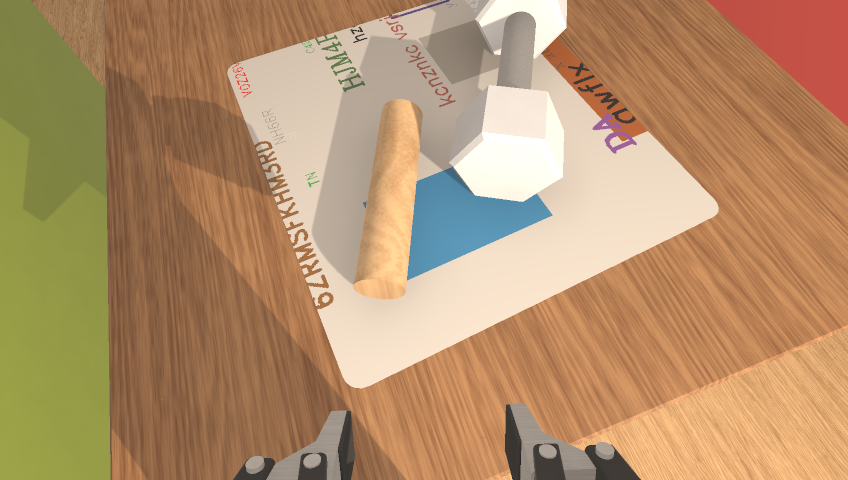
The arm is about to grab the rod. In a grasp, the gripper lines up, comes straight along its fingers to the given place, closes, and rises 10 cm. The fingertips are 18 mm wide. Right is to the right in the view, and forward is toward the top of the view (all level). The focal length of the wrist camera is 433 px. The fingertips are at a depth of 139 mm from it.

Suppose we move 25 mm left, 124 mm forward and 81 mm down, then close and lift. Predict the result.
It's held firmly, and lifts cleanly.
